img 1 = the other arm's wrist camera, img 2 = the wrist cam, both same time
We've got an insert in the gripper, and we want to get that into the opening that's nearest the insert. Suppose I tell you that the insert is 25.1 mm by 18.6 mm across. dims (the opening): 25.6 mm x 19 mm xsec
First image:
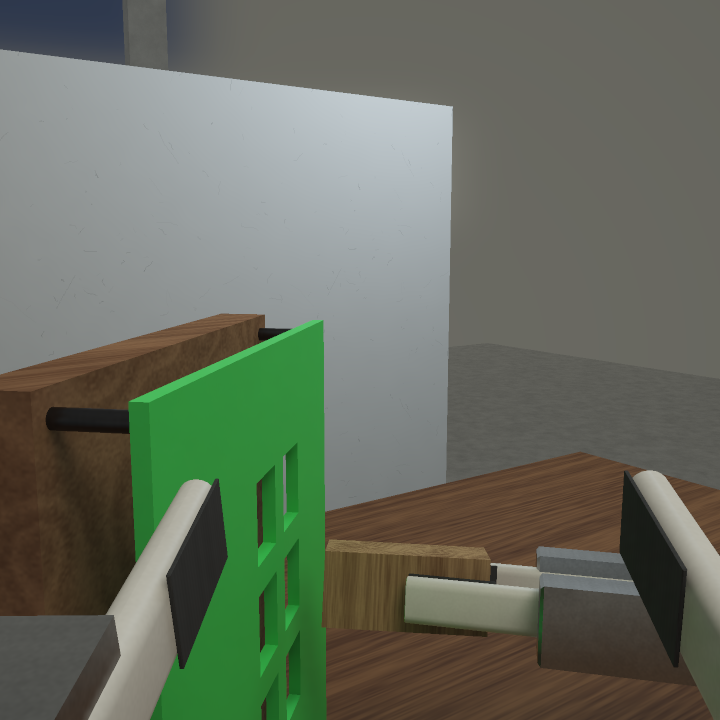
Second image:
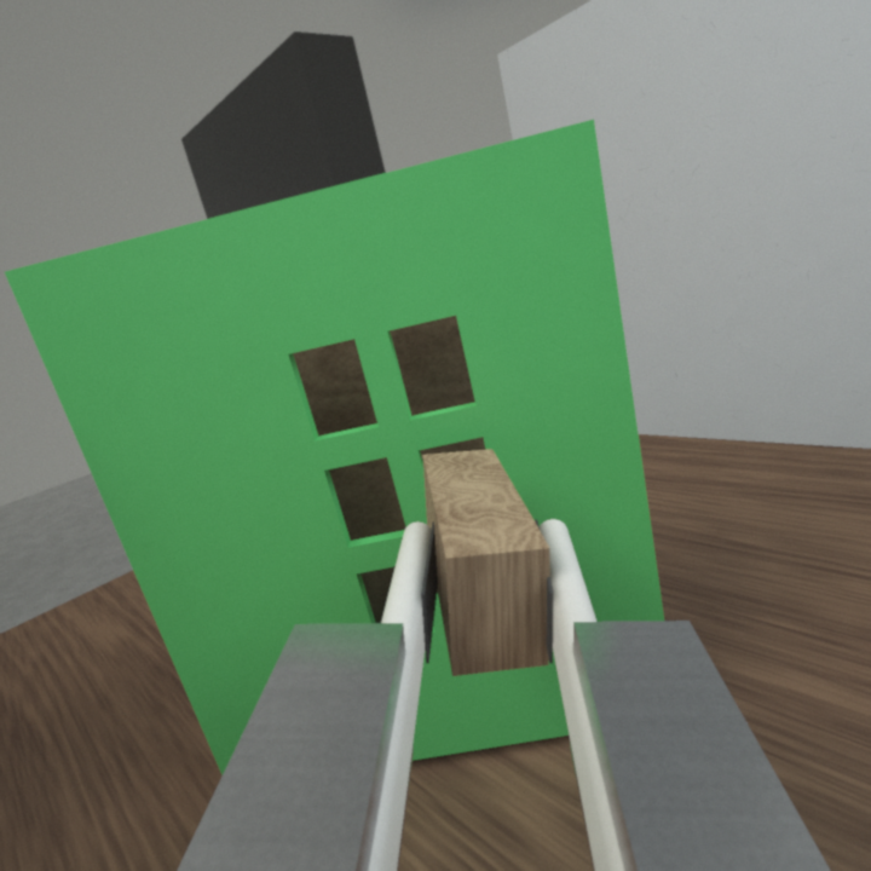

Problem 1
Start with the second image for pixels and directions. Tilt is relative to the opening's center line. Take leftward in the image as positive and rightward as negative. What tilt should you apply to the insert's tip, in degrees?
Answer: -8°

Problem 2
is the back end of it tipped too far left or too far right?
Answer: right

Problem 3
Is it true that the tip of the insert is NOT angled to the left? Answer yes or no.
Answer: no

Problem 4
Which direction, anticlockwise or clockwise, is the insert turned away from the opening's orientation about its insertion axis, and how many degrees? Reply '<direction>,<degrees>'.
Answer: clockwise,10

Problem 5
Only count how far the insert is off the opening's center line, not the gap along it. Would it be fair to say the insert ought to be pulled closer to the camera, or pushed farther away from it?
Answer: pushed
